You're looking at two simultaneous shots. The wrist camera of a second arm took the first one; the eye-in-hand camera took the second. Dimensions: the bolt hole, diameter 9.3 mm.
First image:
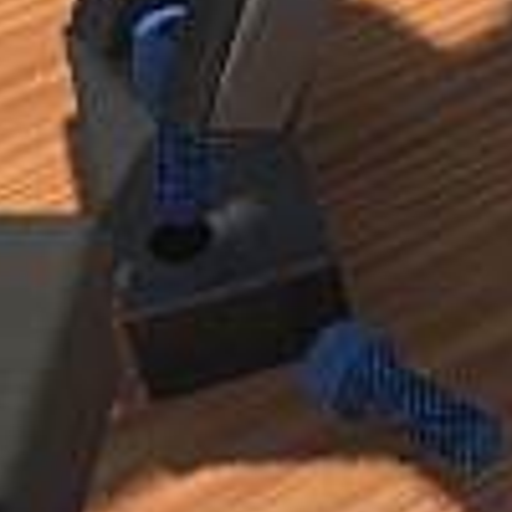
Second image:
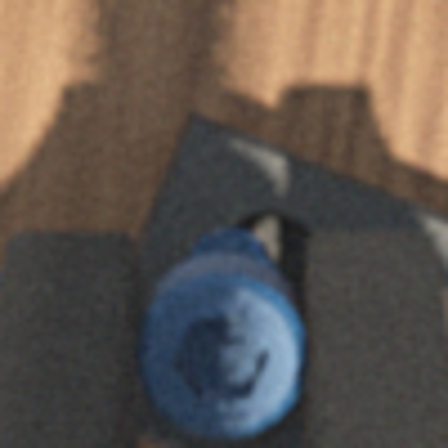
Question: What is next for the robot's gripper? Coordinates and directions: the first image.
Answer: Swing the held screw's rear end 12° to the left and 5° nearer to the camera, pivoting on its bottom. Move the held screw 1.9 mm to the left and 2.9 mm further from the camera. Then guide it straight in.
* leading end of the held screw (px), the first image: (186, 207)
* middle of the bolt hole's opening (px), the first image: (181, 239)
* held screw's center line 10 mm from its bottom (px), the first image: (185, 145)
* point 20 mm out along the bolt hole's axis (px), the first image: (148, 132)
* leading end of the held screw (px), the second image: (230, 270)
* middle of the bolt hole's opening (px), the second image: (268, 261)
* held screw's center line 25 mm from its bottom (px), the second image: (221, 348)
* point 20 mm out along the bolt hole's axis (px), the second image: (268, 260)
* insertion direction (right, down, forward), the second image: [0.00, 0.03, 1.00]
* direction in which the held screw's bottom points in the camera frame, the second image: [0.00, -0.20, 0.98]
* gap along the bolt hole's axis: 8.0 mm
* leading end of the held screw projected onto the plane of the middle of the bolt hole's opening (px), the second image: (232, 270)
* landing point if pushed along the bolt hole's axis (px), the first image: (198, 248)
